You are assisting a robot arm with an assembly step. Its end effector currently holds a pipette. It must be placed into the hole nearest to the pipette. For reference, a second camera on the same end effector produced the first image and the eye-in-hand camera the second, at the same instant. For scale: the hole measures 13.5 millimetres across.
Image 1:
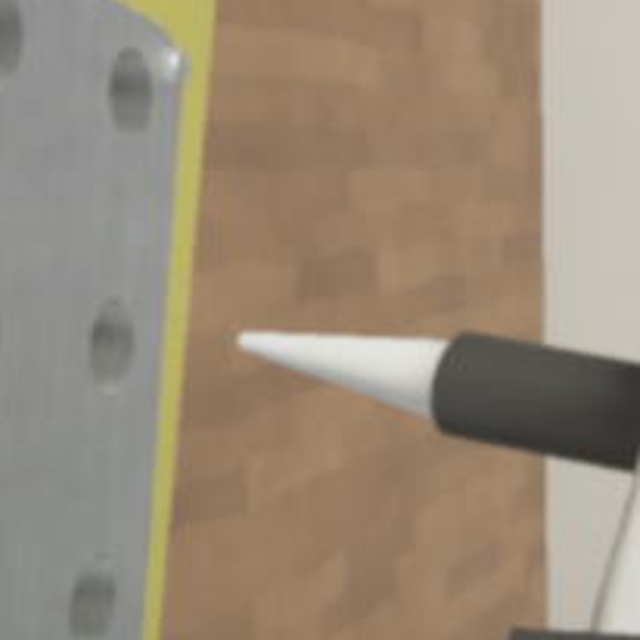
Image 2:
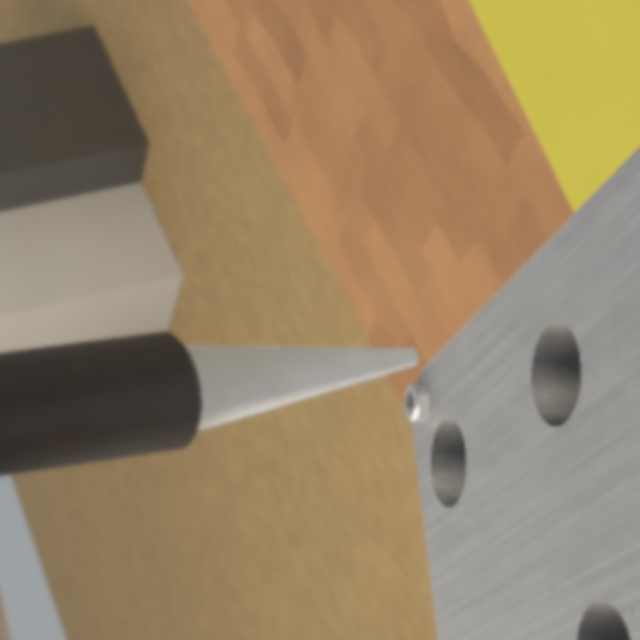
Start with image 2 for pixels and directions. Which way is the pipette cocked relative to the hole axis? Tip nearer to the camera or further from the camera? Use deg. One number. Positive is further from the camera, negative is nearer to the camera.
12
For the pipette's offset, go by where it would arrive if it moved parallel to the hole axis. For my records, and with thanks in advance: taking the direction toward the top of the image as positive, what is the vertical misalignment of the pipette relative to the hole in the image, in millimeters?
+1.4 mm
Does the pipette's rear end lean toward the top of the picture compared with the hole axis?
No
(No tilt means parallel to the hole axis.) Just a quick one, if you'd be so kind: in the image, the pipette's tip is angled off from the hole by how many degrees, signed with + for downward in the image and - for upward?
-10°
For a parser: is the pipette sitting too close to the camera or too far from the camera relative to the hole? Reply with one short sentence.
It is too far from the camera.
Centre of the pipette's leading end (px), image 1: (243, 340)
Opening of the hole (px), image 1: (112, 346)
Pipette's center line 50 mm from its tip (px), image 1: (568, 404)
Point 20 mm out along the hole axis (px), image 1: (254, 353)
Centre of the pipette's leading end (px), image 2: (412, 356)
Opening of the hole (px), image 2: (555, 374)
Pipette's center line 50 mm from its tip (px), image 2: (48, 407)
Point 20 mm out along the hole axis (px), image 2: (400, 366)
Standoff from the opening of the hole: 17.5 mm
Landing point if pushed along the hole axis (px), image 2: (547, 363)
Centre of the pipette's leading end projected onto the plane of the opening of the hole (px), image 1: (120, 334)
